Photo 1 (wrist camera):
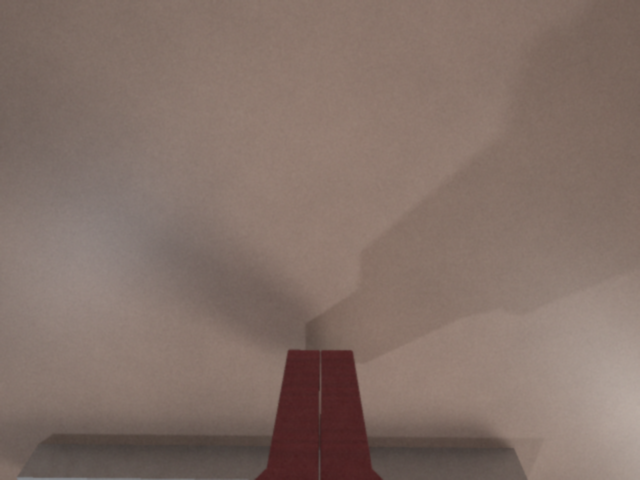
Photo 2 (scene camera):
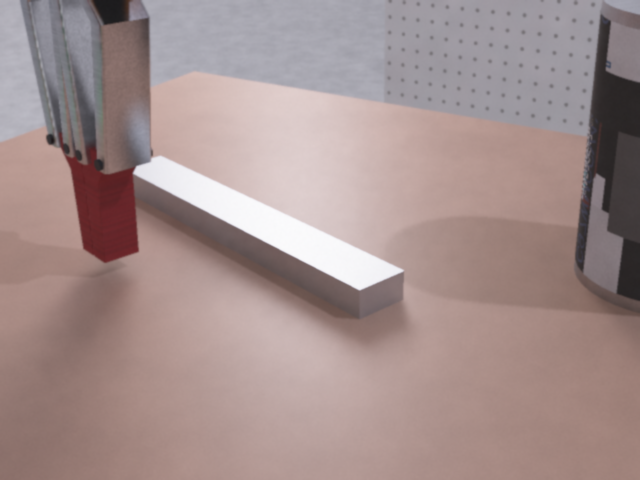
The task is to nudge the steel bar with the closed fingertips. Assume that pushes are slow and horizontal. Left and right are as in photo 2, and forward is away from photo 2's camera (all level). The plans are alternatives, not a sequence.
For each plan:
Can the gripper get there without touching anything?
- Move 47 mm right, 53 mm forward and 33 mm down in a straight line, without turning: No
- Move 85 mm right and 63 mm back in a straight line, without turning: Yes
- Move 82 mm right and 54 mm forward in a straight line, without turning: No
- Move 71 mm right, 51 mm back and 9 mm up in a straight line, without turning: Yes
